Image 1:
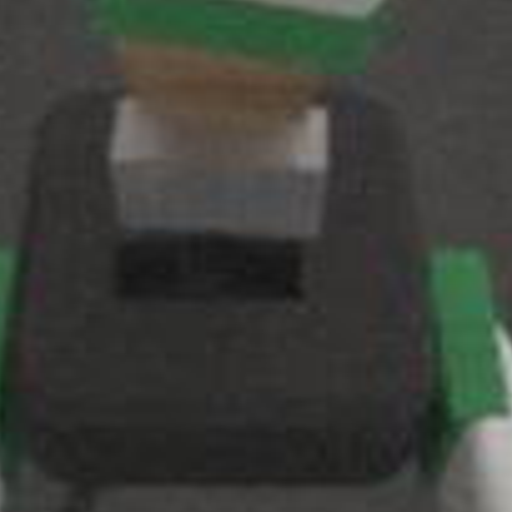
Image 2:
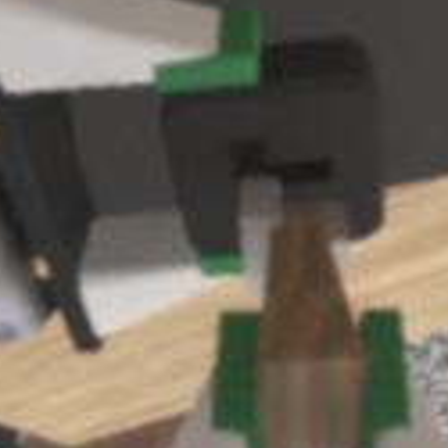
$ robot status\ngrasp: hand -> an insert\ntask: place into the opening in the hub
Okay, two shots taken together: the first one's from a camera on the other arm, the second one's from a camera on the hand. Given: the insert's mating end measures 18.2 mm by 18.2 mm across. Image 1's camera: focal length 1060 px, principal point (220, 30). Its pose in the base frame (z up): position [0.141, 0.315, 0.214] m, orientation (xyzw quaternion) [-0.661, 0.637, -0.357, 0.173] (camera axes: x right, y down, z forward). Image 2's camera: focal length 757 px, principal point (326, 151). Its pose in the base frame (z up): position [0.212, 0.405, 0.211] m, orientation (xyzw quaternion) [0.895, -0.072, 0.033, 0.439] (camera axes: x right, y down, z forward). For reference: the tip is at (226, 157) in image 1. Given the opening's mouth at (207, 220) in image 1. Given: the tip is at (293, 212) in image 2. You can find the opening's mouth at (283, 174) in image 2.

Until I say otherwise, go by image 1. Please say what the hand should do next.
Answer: Turn the insert 4 degrees anticlockwise, as seen from its back end. Move the insert 1.9 mm to the left and 1.2 mm toward the viewer. Then guide it straight in.
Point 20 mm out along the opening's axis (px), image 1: (205, 94)
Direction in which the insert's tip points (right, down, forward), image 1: [0.01, 0.70, 0.72]
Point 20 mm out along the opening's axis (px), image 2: (288, 248)
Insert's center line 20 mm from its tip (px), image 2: (300, 295)
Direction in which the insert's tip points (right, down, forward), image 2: [-0.10, -0.59, 0.80]
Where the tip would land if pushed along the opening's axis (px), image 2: (290, 181)
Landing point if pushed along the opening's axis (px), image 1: (226, 210)
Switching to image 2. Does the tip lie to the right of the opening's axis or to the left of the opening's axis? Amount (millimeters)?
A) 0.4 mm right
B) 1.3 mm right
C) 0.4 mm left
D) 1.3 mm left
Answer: B
